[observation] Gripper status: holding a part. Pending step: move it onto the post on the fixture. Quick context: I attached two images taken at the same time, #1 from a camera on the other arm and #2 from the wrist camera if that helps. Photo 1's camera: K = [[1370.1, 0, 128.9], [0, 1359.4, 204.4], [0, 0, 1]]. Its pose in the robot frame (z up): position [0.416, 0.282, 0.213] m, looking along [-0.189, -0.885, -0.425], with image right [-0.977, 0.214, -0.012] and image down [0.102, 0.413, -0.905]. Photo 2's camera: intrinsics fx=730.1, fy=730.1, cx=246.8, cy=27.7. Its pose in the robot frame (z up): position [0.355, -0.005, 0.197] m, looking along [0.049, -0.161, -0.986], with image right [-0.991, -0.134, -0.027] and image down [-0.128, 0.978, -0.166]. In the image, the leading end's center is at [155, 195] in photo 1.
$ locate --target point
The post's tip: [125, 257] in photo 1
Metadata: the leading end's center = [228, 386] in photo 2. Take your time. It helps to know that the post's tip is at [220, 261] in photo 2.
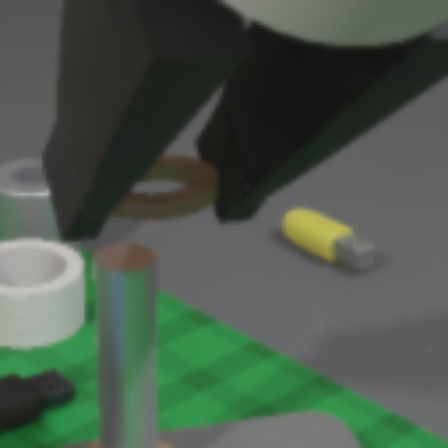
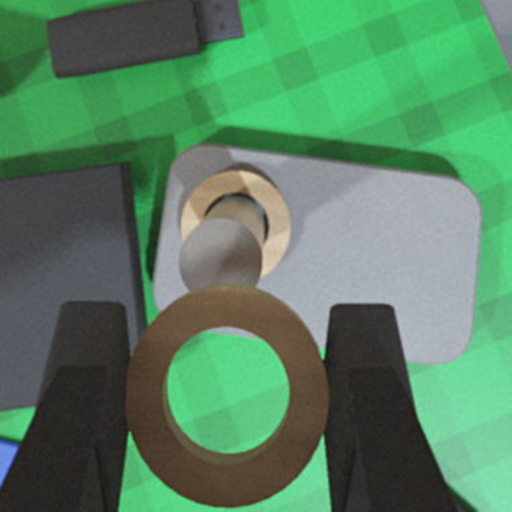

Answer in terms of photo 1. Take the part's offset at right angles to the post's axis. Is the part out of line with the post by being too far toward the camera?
Yes

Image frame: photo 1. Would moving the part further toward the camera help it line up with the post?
No

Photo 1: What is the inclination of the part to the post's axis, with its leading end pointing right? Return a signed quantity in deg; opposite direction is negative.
2

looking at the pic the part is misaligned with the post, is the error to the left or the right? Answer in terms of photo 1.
to the right

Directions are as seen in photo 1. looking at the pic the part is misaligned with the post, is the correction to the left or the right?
to the left
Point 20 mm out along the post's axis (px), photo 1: [123, 176]
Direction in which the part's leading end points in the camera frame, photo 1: [0.05, 0.92, 0.40]
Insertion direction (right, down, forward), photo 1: [0.01, 0.91, 0.42]
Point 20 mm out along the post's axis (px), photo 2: [211, 283]
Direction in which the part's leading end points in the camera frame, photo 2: [0.05, 0.21, 0.98]
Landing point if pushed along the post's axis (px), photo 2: [234, 345]
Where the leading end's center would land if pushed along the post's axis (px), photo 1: [156, 281]

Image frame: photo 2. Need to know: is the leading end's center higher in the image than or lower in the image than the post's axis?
Lower
